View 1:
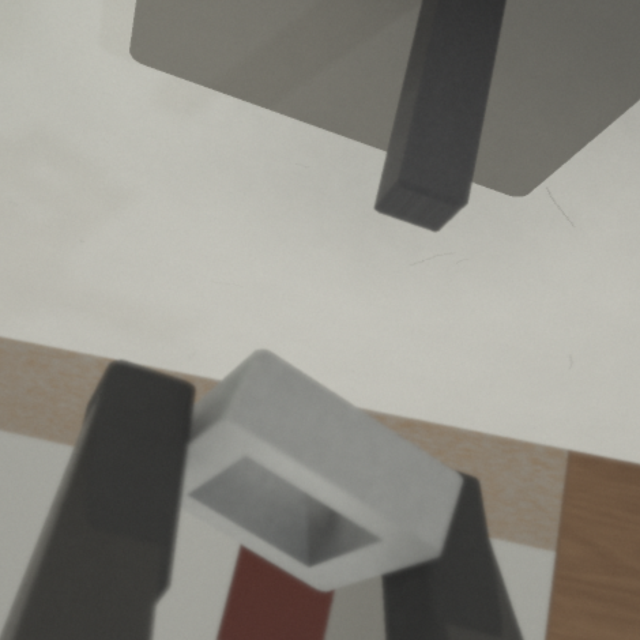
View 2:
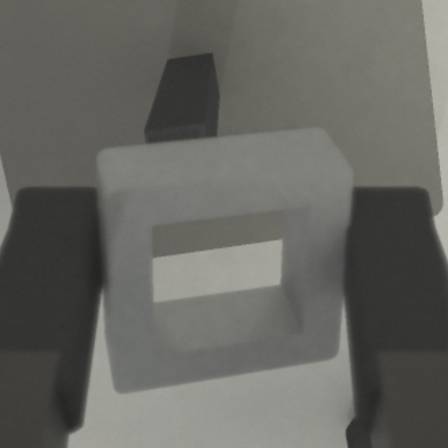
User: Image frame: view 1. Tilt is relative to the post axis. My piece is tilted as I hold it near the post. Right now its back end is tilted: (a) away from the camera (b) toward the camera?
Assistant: b

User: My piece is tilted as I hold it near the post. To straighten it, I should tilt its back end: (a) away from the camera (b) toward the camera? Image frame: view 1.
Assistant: a

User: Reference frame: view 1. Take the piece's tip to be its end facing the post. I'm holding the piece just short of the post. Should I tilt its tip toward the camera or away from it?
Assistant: Toward the camera.

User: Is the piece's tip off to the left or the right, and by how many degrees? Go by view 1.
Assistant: The right, 9°

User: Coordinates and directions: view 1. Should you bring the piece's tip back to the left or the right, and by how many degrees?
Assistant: The left, 9°

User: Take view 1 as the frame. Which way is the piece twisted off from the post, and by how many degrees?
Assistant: Clockwise, 9°

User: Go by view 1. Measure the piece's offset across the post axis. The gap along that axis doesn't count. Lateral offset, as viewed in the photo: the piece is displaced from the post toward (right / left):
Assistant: Left

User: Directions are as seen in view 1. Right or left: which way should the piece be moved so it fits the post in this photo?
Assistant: right

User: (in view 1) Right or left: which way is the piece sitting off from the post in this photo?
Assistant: left
